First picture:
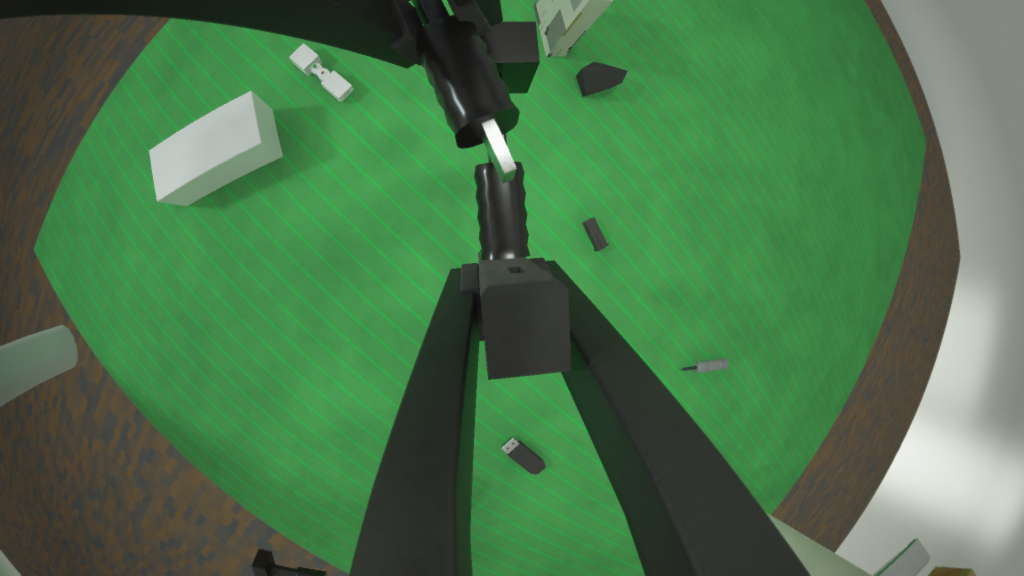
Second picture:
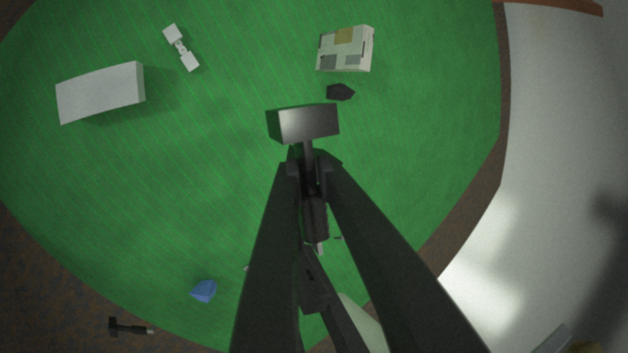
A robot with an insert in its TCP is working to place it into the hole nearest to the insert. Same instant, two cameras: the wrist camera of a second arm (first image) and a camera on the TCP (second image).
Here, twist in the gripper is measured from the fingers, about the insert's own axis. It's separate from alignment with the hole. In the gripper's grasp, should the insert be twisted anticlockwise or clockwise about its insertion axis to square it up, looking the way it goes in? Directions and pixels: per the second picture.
Clockwise
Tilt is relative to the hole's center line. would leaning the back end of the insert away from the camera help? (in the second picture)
yes
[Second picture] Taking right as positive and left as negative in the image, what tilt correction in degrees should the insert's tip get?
-19°
